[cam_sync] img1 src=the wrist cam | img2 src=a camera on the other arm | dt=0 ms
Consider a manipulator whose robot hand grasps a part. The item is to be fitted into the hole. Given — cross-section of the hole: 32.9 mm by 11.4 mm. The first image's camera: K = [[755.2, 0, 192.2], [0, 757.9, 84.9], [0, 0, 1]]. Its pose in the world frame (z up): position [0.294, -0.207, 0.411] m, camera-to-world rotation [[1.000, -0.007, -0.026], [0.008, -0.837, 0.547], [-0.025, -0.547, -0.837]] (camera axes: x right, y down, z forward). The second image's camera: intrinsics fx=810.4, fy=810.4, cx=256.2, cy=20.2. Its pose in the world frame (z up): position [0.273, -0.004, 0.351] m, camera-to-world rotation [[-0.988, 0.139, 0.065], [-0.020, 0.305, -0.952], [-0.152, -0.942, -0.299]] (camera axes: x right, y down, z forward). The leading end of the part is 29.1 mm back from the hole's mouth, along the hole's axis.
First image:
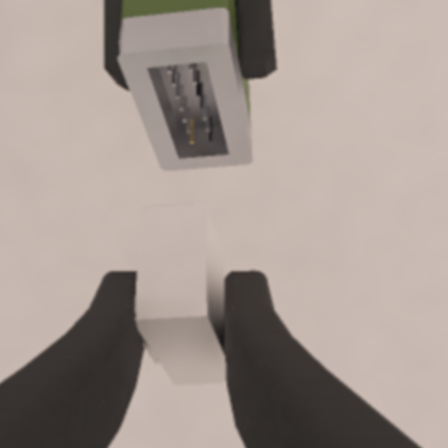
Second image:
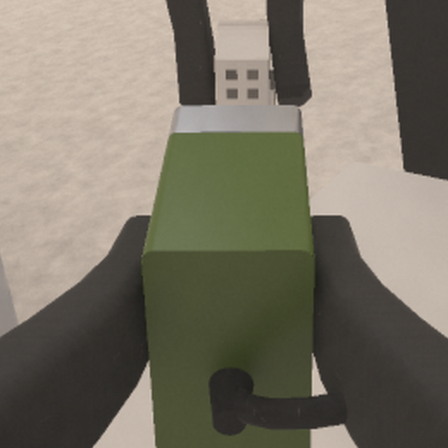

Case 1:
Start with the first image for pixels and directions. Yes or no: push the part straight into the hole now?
Yes. It's lined up and straight, so push it straight in.
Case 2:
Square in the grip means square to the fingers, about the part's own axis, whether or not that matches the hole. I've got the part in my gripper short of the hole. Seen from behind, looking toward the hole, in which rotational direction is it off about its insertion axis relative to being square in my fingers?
Counter-clockwise
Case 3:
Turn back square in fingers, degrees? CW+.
+8°
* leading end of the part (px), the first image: [190, 245]
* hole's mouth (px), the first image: [191, 114]
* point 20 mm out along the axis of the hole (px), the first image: [190, 201]
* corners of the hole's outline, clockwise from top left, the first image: [146, 67], [206, 61], [229, 154], [178, 158]
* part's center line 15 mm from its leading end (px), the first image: [189, 328]
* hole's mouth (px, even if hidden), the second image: [239, 214]
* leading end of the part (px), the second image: [243, 130]
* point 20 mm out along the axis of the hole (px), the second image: [242, 154]
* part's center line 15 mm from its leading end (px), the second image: [244, 97]
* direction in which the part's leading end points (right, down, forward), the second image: [-0.01, 0.37, -0.93]
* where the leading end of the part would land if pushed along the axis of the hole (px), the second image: [238, 213]
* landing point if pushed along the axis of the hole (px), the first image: [191, 114]
